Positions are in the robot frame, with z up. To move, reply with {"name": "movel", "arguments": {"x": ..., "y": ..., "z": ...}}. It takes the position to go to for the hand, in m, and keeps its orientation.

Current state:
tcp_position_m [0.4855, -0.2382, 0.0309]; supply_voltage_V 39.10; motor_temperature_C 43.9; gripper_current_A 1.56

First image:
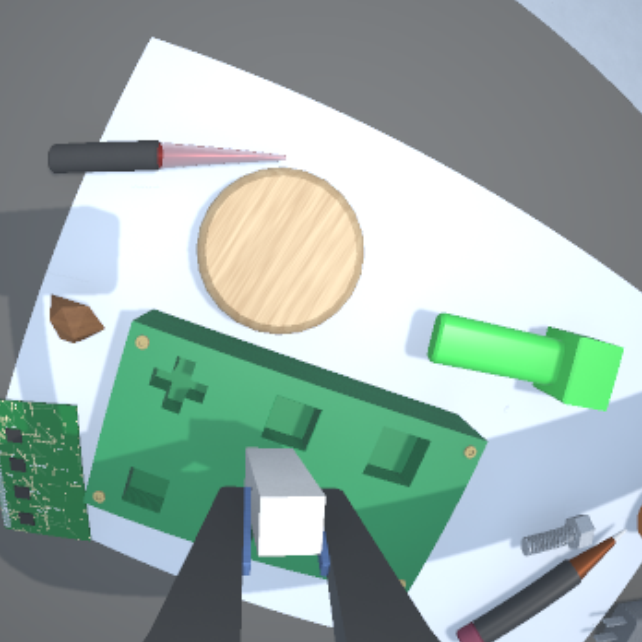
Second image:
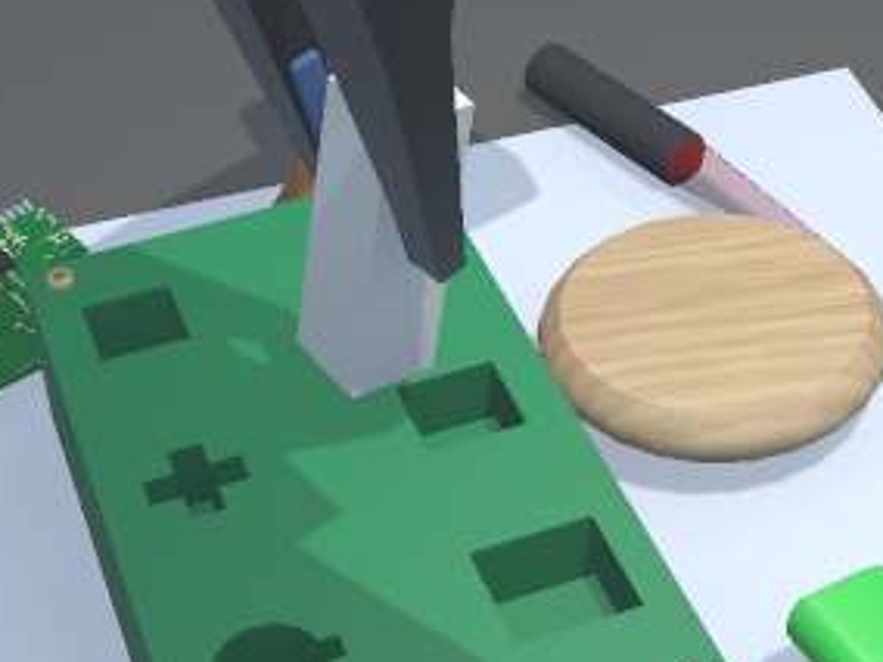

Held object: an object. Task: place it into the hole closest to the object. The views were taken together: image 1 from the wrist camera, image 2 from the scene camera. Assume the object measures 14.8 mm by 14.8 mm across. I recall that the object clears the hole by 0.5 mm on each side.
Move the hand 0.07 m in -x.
{"name": "movel", "arguments": {"x": 0.4155, "y": -0.2382, "z": 0.0309}}
